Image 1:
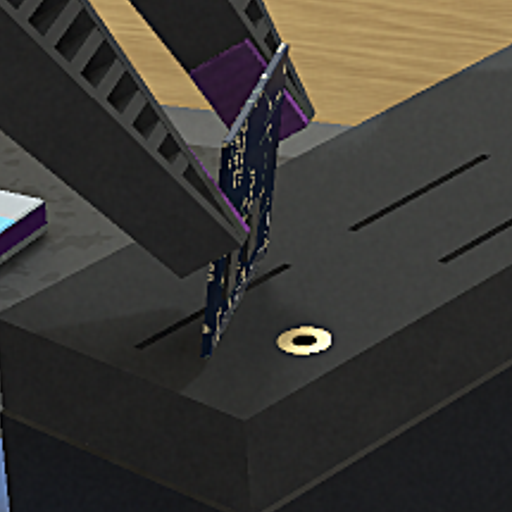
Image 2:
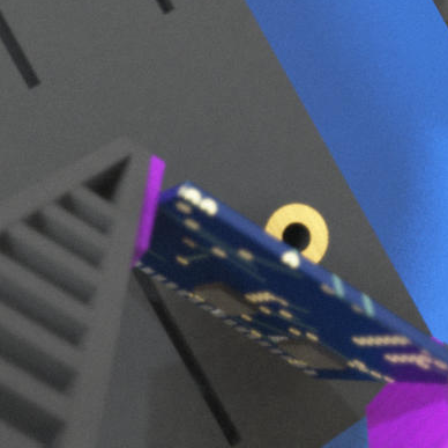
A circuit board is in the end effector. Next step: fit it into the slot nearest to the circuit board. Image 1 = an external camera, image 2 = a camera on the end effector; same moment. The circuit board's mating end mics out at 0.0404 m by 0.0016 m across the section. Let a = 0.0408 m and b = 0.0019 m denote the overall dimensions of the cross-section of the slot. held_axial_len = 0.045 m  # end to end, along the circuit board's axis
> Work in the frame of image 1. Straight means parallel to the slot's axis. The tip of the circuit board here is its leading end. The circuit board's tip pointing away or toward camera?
away

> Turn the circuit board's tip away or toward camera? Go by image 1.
toward

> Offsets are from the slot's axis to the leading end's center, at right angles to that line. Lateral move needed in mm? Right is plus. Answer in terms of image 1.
-3.7 mm

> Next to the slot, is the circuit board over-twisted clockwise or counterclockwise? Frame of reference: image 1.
counterclockwise

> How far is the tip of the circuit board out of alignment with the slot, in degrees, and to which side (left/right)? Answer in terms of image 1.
9 degrees, left

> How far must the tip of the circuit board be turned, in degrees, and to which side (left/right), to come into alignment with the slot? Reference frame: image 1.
9 degrees, right

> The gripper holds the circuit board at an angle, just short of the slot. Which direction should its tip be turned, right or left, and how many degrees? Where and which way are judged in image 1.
Right, 9 degrees

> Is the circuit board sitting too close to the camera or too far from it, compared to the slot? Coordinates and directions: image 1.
Too close

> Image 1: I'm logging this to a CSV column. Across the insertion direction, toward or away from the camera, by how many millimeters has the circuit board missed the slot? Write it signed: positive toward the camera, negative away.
4.0
